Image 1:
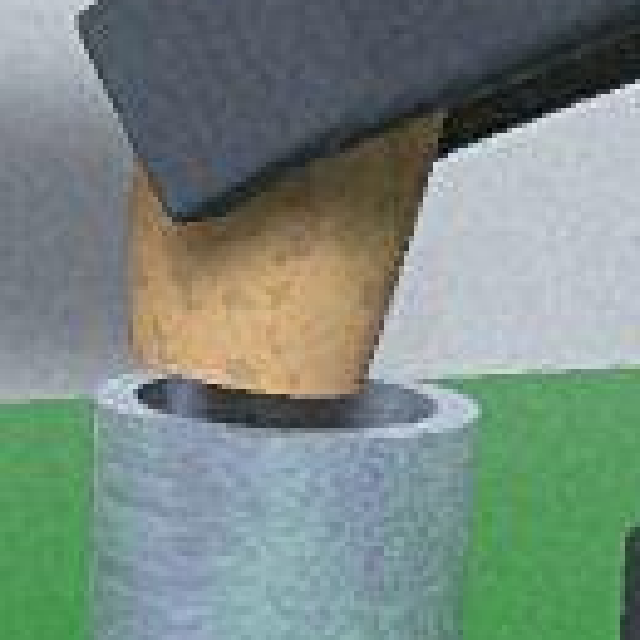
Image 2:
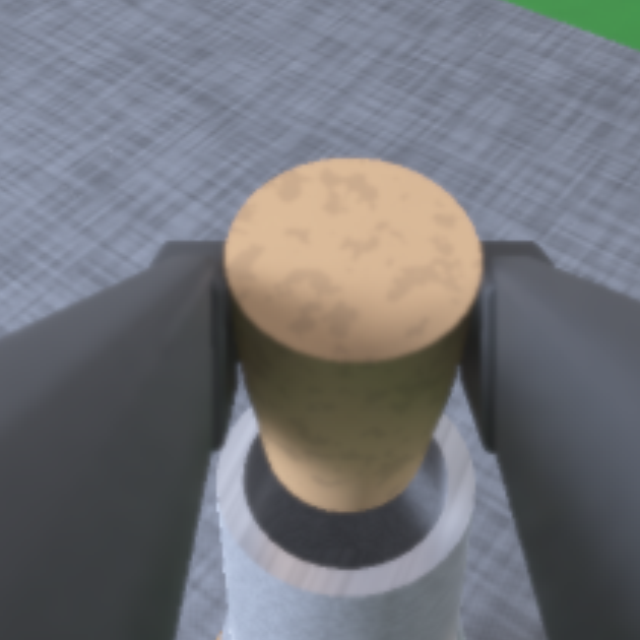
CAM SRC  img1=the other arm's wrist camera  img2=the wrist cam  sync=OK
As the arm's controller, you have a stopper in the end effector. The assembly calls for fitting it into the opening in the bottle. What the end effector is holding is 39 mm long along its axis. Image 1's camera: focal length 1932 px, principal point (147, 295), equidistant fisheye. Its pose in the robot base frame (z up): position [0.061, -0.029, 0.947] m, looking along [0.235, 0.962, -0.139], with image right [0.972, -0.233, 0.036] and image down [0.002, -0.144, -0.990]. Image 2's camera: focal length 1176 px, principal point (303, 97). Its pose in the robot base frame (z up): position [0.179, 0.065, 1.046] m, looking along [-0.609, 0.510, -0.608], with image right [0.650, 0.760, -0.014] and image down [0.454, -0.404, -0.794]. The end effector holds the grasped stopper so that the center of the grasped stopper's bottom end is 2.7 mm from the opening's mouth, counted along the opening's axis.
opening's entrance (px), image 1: (287, 398)
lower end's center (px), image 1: (247, 363)
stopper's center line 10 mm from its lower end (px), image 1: (265, 251)
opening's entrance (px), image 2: (345, 474)
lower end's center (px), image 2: (344, 436)
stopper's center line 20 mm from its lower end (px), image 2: (348, 349)
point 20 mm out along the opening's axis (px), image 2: (346, 373)
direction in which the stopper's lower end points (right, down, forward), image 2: [0.00, 0.71, 0.70]
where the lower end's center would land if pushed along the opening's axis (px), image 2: (344, 448)
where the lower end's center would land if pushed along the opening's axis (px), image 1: (245, 393)

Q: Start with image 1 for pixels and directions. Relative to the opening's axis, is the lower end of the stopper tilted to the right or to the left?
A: left

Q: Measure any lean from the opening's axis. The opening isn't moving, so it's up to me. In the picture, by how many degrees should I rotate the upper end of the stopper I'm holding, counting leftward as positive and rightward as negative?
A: 7°

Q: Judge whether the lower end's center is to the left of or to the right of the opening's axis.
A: left

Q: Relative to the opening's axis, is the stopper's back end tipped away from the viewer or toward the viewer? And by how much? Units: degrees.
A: 2° toward

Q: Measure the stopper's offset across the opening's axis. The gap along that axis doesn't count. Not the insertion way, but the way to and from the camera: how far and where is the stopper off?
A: 2 mm too far from the camera

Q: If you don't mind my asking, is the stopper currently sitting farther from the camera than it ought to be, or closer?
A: farther

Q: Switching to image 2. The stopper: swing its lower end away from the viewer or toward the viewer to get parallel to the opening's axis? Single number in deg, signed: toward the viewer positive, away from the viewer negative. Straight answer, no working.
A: 7

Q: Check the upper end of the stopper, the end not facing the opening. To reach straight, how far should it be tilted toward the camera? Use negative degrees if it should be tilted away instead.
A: -7°
